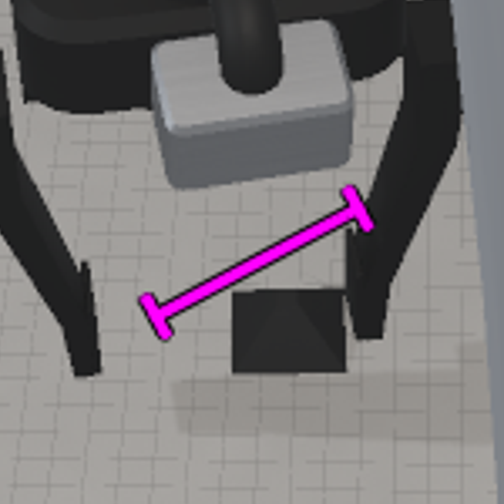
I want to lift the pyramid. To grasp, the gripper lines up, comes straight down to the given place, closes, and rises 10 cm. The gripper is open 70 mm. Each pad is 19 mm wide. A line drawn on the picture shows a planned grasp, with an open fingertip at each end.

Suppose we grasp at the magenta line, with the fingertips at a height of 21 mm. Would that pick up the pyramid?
No
